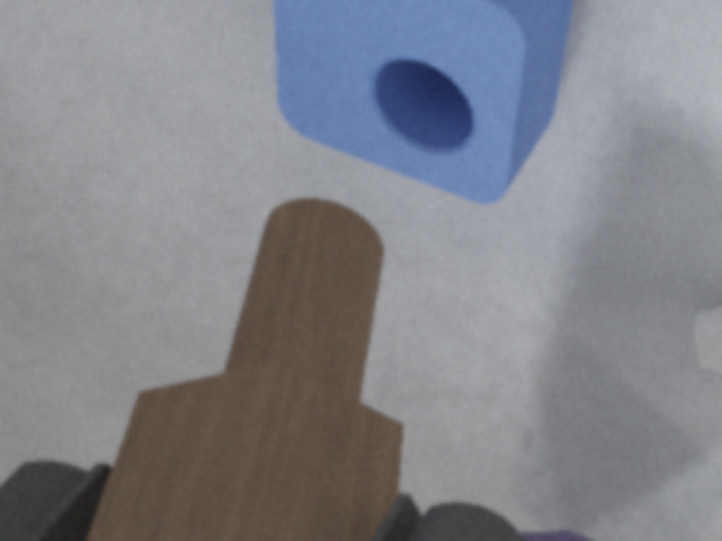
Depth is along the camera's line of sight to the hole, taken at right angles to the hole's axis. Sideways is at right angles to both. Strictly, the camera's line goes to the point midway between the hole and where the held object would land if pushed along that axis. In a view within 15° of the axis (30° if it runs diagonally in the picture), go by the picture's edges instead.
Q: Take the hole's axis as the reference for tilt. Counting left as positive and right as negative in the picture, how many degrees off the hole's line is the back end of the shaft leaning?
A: -14°

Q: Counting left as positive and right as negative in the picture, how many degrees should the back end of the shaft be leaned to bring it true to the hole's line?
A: 14°

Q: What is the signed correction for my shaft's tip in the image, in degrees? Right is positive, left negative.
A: 14°

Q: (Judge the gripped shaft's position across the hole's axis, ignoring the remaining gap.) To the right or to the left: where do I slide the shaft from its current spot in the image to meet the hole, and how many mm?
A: To the left, 1.5 mm

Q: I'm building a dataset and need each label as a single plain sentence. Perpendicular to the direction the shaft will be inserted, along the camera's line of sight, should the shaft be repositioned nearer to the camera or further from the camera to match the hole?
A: It should be repositioned further from the camera.

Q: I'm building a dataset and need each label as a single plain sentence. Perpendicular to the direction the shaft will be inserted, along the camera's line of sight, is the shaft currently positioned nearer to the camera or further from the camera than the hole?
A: It is positioned nearer to the camera.
